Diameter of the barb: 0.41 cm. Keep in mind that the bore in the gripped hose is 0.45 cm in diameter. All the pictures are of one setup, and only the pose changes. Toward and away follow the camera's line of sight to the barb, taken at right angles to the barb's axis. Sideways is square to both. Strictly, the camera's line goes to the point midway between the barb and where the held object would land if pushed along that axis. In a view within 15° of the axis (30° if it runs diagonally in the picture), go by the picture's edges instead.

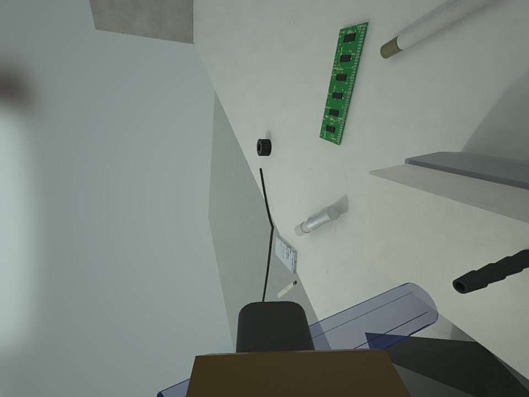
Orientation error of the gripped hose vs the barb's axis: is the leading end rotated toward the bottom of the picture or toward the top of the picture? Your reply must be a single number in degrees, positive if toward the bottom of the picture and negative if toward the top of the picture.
-2.1
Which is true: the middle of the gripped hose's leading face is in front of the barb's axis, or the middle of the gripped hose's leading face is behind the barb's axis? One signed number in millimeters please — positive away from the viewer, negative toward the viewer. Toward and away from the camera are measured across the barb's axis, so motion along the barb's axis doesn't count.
1.0

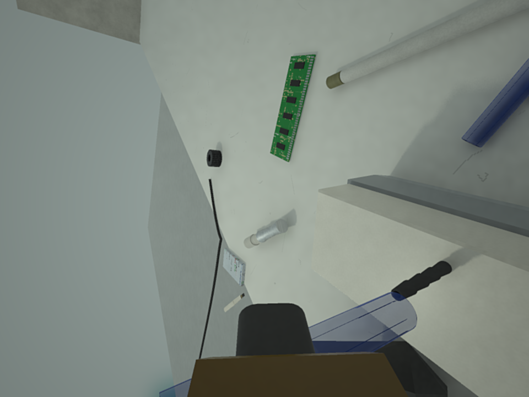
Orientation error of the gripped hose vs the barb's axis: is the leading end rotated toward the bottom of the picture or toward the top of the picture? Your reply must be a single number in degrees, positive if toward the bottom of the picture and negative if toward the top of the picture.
3.5
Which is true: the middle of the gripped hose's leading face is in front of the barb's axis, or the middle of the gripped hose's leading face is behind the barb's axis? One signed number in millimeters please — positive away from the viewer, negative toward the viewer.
-1.8

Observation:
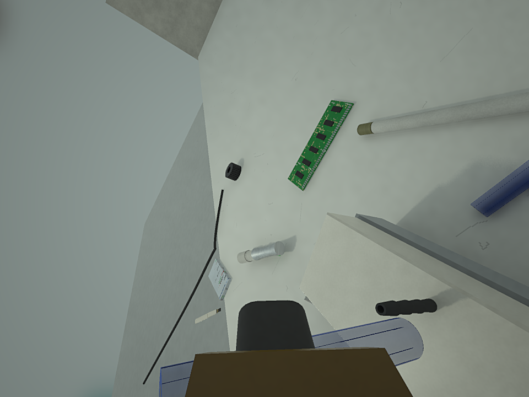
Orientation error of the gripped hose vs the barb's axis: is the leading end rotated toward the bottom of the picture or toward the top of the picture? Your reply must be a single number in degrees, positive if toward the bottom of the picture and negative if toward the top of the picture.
-3.5
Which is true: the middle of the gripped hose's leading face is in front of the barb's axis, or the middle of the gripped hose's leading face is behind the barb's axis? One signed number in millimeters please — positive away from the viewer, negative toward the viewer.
-6.3

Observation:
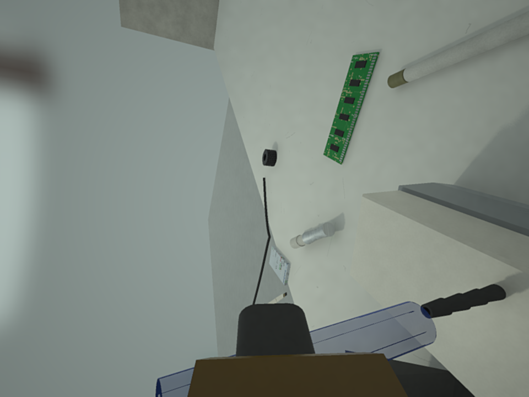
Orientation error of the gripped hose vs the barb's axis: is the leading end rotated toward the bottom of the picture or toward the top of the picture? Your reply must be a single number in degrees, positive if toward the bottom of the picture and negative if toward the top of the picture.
-2.1
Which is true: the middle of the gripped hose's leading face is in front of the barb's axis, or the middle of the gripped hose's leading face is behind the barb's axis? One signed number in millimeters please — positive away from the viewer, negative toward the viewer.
-3.2

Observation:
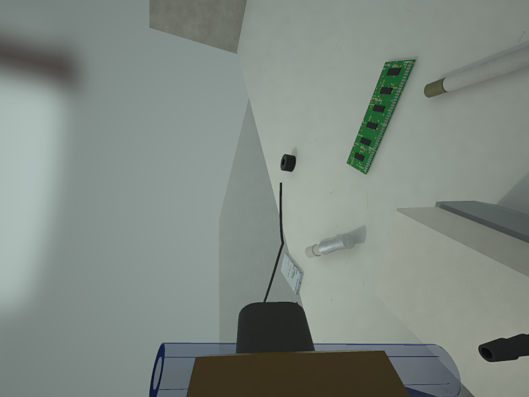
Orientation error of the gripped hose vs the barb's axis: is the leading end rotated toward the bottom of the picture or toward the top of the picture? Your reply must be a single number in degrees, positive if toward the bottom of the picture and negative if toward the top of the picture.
8.3

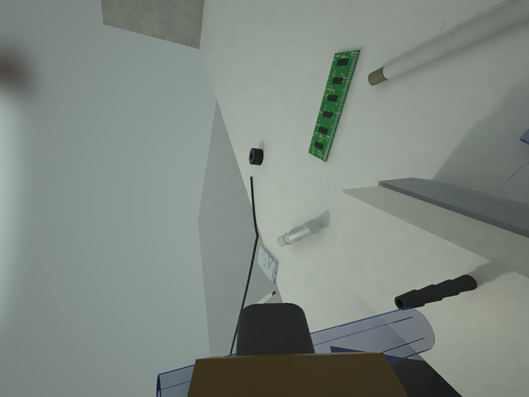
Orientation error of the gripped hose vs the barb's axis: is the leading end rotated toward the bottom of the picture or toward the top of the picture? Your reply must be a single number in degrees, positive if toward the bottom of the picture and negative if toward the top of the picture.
1.6
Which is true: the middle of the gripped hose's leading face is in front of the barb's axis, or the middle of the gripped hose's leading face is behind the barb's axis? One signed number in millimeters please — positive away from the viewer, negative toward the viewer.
-2.2

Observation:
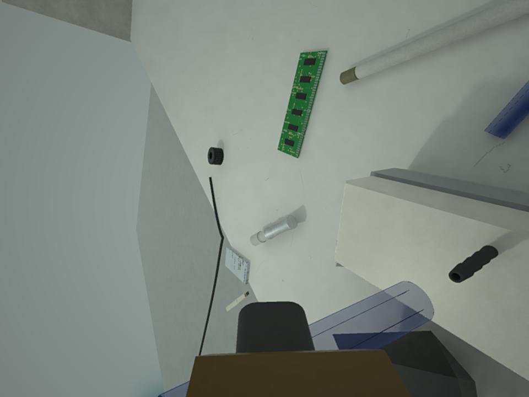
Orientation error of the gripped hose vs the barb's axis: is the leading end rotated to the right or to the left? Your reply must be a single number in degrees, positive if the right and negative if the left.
10.8
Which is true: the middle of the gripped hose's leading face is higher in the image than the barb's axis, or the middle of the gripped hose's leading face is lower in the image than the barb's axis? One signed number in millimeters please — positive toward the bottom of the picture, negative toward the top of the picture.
-1.3
